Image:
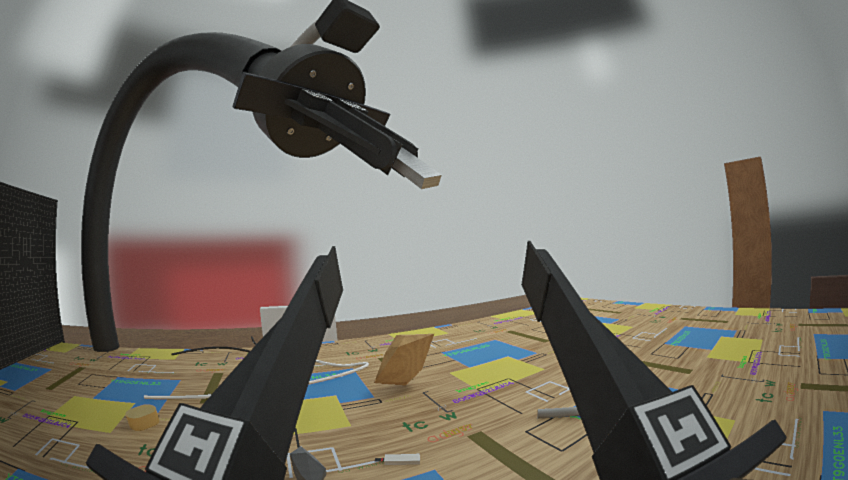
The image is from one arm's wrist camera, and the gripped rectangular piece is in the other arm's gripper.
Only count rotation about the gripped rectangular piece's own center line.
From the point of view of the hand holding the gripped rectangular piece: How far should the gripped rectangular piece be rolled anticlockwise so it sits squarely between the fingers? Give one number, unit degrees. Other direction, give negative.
16.3
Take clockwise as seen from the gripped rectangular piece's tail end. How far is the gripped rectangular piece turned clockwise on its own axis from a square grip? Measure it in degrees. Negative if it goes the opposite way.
16.3
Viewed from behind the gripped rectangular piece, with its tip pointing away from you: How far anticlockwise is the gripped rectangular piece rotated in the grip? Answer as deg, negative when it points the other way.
-16.3
